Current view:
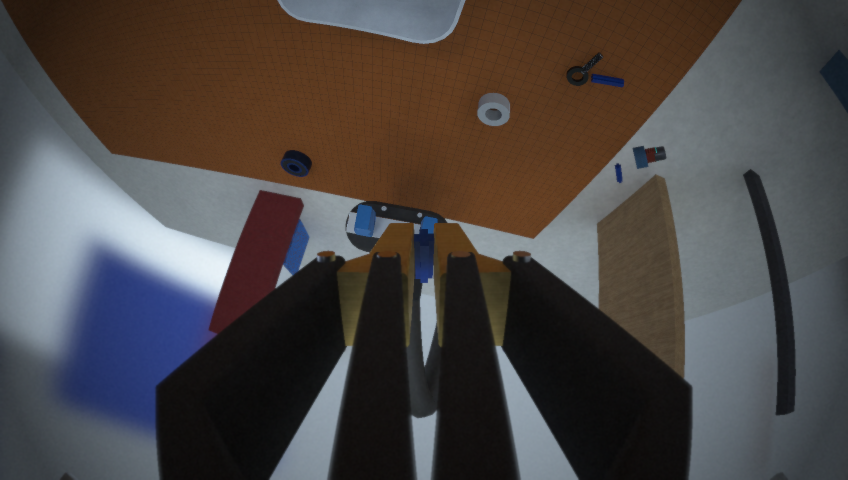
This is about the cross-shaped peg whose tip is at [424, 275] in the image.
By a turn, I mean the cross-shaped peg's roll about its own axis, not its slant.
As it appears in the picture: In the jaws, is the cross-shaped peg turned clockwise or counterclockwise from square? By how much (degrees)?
3° counterclockwise
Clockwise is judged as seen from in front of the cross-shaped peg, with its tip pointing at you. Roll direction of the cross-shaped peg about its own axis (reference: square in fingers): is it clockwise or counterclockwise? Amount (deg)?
3° clockwise
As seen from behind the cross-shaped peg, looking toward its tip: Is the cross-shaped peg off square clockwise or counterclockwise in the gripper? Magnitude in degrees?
3° counterclockwise
